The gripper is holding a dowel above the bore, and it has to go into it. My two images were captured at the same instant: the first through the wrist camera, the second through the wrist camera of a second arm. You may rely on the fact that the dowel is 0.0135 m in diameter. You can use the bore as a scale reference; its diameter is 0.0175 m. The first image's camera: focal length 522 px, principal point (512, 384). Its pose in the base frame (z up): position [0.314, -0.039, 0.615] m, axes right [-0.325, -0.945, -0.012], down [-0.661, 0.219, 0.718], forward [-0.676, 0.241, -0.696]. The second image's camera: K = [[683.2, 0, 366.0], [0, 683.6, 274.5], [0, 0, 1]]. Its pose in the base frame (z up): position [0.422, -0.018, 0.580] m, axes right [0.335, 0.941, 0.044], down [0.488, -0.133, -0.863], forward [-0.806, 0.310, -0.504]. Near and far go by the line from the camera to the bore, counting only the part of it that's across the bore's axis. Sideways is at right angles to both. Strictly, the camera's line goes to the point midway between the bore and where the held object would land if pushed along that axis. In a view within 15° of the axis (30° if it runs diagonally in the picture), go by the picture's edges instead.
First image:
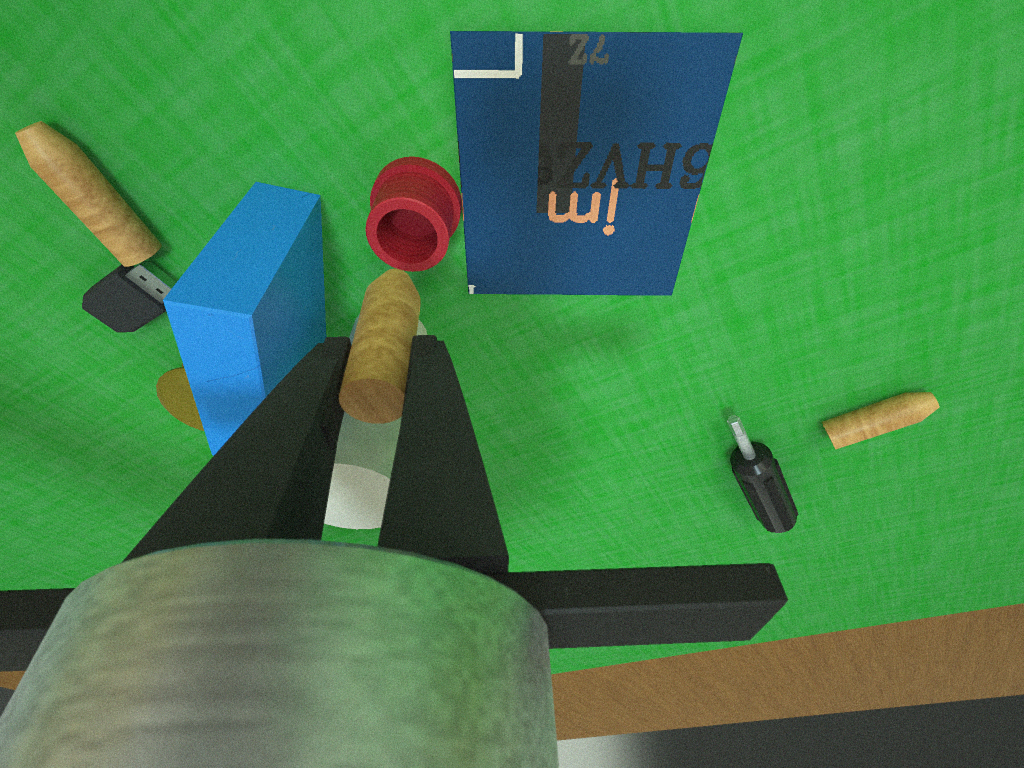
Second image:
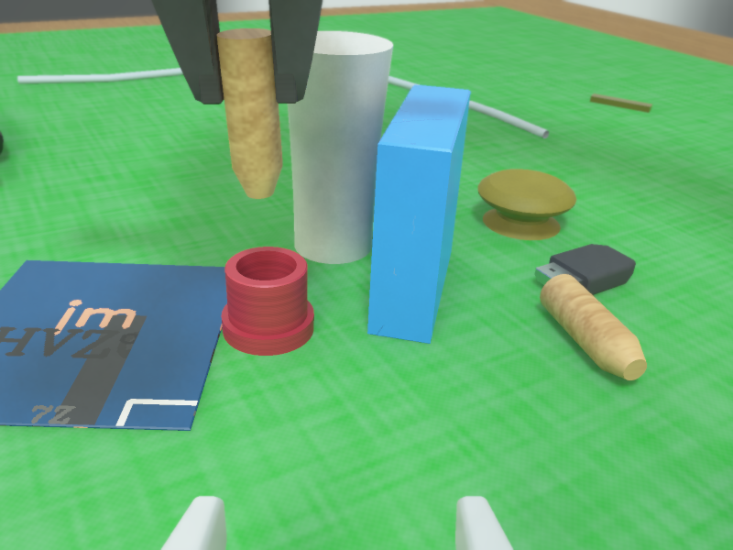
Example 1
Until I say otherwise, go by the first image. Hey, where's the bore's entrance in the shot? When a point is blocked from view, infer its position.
(407, 237)
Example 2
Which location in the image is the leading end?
(396, 280)
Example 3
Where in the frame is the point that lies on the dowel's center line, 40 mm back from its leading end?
(374, 395)
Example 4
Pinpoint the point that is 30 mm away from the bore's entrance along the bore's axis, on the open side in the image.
(389, 300)
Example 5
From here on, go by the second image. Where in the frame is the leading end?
(260, 193)
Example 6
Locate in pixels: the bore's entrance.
(266, 265)
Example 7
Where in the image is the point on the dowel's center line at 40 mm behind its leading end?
(245, 41)
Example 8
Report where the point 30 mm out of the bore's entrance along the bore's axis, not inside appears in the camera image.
(263, 168)
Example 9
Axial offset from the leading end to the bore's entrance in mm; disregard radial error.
23.1 mm
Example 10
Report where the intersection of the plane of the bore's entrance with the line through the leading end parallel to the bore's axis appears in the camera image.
(262, 266)
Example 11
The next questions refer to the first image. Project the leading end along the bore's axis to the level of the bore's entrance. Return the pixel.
(409, 234)
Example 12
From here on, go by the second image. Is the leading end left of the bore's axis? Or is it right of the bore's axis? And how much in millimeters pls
left, 1.0 mm
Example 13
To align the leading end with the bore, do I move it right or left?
right
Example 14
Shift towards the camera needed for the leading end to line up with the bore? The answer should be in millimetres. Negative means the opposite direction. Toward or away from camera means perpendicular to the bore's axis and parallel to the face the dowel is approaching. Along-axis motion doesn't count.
-0.9
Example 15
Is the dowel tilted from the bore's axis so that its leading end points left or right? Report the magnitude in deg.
right, 3.0°
